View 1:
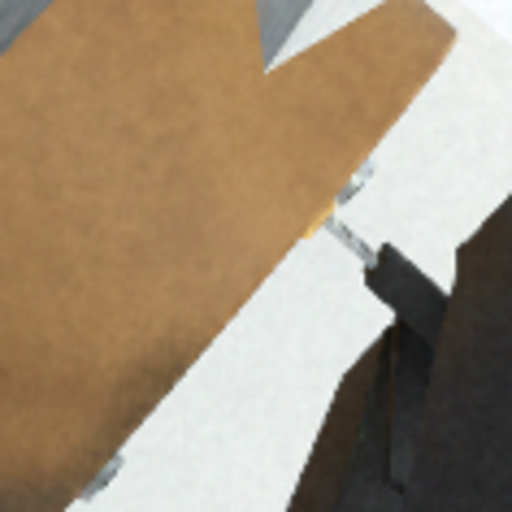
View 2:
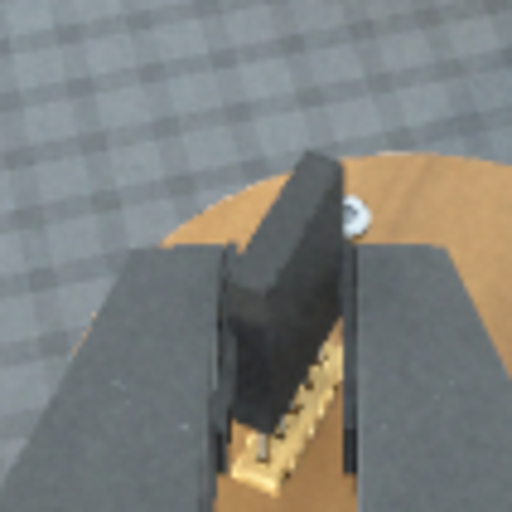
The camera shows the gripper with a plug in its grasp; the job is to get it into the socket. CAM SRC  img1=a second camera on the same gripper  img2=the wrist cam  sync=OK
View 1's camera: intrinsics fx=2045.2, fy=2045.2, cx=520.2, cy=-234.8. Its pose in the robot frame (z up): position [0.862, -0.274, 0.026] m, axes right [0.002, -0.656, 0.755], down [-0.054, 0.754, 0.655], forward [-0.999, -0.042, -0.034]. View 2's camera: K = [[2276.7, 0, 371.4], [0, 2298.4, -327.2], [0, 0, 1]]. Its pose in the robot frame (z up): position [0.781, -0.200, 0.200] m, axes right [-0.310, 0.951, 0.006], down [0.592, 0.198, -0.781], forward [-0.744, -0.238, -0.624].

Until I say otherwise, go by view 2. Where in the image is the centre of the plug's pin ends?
(292, 405)

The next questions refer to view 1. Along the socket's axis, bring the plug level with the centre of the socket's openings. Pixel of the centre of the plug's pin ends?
(324, 217)

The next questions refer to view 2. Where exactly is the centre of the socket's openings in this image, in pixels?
(293, 407)

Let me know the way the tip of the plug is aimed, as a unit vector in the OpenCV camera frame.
[-0.01, 0.78, 0.63]

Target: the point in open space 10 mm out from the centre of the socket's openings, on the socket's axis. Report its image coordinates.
(291, 335)

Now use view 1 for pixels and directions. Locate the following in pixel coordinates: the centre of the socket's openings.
(324, 218)

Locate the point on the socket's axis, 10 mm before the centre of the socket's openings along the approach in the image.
(408, 292)

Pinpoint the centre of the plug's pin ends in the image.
(326, 218)

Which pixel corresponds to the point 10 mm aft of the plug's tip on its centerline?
(410, 292)

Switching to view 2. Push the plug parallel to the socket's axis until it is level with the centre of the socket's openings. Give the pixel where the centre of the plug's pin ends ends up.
(292, 406)

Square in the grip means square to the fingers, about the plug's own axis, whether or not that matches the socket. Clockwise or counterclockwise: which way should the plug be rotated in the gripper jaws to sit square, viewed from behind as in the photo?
Counterclockwise

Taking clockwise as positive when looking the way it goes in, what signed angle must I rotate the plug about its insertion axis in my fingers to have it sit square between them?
-26°

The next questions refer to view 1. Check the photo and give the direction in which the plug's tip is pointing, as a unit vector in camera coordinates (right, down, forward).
[-0.76, -0.65, 0.04]

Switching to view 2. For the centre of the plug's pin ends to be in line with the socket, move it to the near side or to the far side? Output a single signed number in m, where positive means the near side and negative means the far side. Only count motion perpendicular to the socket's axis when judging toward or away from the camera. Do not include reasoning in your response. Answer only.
0.000

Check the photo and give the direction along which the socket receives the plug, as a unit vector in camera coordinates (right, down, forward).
[-0.01, 0.78, 0.62]

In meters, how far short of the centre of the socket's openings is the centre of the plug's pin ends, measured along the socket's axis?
0.000 m
